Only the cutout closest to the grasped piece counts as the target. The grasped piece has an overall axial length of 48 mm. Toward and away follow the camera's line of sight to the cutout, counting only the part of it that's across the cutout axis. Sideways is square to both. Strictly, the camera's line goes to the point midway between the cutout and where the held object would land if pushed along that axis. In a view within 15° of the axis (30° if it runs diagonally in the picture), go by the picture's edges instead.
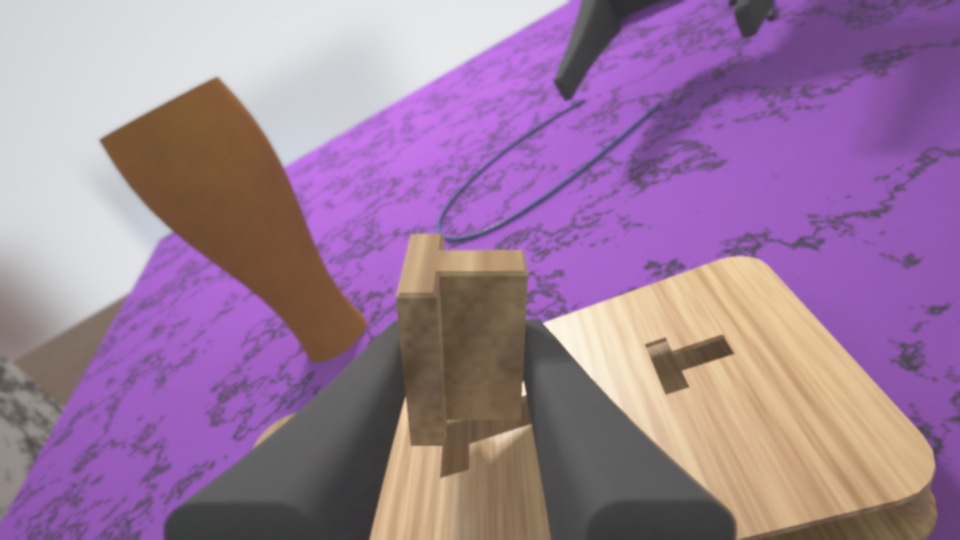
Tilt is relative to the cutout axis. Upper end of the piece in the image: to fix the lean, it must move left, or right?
left
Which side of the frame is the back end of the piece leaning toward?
Right
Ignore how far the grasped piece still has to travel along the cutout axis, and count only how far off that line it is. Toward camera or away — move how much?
3.5 mm away from the camera.
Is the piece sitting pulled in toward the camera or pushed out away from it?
Pulled in toward the camera, 3.5 mm.
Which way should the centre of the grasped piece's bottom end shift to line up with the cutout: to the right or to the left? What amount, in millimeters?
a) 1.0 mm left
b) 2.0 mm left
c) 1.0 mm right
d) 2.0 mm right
d
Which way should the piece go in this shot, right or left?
It should go right.
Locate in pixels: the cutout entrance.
(486, 422)
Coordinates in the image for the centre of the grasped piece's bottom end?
(467, 406)
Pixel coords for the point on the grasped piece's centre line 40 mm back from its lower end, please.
(465, 288)
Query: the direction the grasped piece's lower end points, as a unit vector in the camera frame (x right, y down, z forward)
[0.01, 0.86, 0.50]
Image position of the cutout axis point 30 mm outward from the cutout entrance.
(441, 353)
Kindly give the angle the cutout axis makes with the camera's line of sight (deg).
48 degrees
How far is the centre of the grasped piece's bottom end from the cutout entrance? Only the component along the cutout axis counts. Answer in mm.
12.2 mm
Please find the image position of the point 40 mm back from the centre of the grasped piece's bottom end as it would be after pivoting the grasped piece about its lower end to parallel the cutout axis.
(398, 302)
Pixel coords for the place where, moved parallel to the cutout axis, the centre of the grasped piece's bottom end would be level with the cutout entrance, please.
(485, 433)
